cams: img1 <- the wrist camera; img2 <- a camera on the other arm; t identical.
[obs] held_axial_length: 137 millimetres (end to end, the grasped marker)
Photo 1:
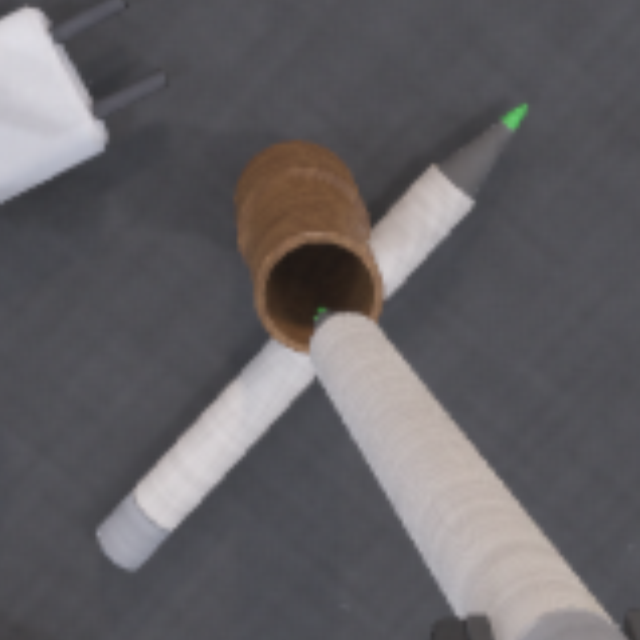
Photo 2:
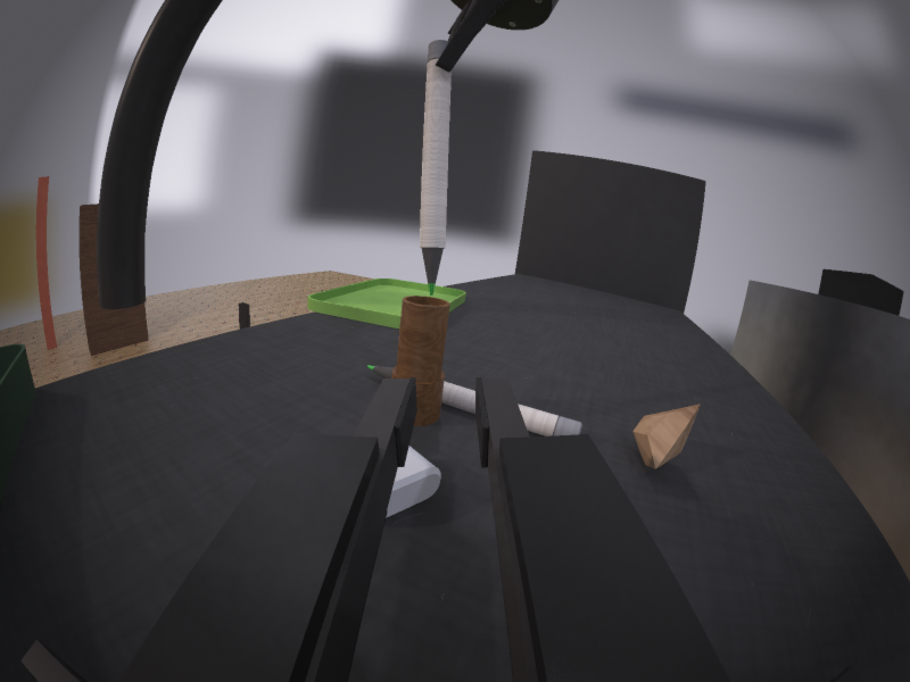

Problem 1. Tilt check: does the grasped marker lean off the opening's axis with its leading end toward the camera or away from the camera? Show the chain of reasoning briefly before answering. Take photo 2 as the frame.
If it were straight, the grasped marker would be seen about 80° from end-on
It's seen about 84° from end-on
Its tail end leans 84 - 80 = 4° away from the camera, so its leading end points toward the camera
So: Toward
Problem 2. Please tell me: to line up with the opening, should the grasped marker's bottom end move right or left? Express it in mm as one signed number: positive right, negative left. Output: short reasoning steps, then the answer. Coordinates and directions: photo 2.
Leading end at (431, 295), opening at (426, 300)
Gap along the axis ≈ 2.9 mm
Pushed straight in, it lands at (430, 301)
Its miss has a component of 4.4 px right
Scale that way ≈ 2.04 px/mm
Offset = 4.4 / 2.04 = 2.2 mm
So: -2.2
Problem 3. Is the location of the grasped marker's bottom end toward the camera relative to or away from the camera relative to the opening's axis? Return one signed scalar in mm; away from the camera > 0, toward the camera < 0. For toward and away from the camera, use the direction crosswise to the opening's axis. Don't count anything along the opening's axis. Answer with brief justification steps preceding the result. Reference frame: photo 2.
Photo 2: leading end at (431, 295), opening at (426, 300)
Photo 1: leading end at (320, 311), opening at (319, 294)
Let g be the gap along the axis, d the offset away from photo 2's camera, and s the offset to the right in photo 2
s ≈ 2.1 mm
In photo 2 it looks 2.9 mm out along the axis: 0.98 g + 0.2 d = 2.9
In photo 1 it looks -0.6 mm across the axis (right is positive): 0.89 d - 0.46 s = -0.6
Solving: g = 2.9 mm, d = 0.4 mm
So: 0.4
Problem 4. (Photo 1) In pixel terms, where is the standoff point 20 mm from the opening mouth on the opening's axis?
(330, 334)
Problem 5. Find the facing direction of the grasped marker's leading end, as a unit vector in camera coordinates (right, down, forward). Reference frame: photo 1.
[-0.12, -0.04, 0.99]
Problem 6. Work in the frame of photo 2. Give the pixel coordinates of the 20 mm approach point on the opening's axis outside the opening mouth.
(431, 260)
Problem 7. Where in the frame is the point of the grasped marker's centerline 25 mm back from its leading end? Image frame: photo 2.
(432, 244)
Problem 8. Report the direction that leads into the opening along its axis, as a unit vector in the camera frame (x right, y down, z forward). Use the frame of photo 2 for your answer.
[-0.13, 0.95, 0.30]
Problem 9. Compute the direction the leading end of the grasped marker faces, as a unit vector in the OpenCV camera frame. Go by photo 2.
[-0.03, 0.97, 0.23]
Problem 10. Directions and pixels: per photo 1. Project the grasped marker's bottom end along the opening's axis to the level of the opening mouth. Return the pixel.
(319, 306)
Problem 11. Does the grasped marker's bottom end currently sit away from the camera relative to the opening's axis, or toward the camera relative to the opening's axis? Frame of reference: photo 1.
Away
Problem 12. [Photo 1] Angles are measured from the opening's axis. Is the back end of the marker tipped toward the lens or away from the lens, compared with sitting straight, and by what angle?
Toward the lens, 3°
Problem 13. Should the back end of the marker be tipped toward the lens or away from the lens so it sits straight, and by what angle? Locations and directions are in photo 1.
Away from the lens, 3°
